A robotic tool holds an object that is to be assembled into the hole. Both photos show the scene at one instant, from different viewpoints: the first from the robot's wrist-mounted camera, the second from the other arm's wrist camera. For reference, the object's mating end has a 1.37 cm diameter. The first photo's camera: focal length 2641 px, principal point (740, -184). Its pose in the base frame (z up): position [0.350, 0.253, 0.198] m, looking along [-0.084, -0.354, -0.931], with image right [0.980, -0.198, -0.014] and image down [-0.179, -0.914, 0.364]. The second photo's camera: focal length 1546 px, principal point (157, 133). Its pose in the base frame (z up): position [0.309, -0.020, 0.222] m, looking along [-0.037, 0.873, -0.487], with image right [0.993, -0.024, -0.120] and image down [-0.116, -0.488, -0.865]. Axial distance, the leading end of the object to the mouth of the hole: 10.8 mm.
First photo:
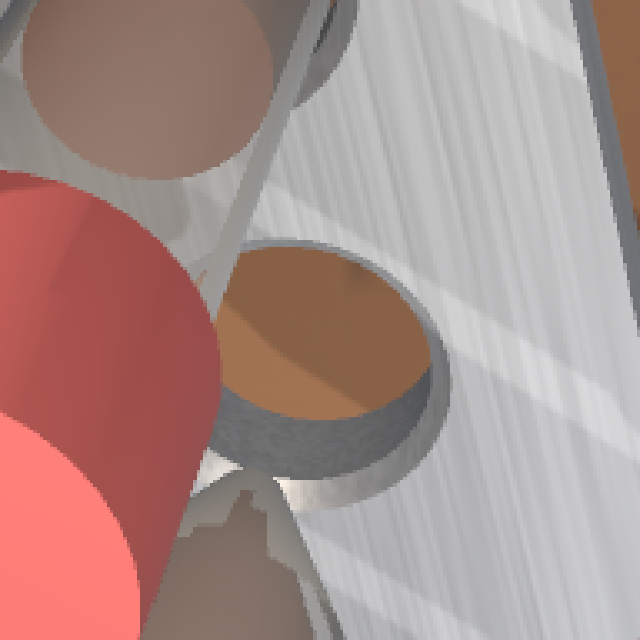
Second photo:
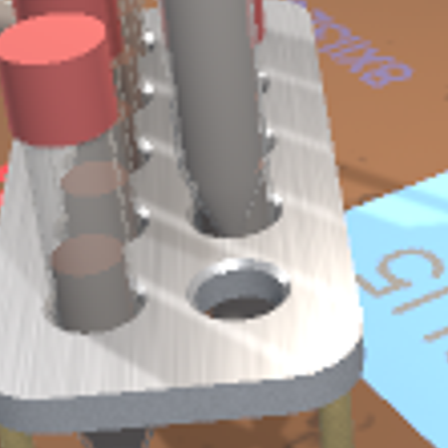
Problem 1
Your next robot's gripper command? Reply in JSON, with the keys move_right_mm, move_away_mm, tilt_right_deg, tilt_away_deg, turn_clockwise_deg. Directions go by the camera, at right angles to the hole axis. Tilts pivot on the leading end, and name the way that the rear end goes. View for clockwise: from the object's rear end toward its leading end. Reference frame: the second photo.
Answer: {"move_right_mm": 0.2, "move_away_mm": -0.3, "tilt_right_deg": 0, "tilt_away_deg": 0, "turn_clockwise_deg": 0}
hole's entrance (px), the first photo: (291, 377)
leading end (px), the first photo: (249, 497)
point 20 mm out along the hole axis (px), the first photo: (216, 624)
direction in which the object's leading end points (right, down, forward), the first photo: [0.01, -0.36, 0.93]
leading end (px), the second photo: (230, 231)
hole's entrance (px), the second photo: (238, 288)
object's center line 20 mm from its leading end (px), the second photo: (218, 119)
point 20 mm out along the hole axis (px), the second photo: (226, 181)
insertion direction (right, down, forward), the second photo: [0.12, 0.87, 0.49]
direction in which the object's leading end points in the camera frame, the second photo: [0.12, 0.87, 0.49]
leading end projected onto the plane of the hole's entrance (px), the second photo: (237, 288)
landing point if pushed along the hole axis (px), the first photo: (287, 373)
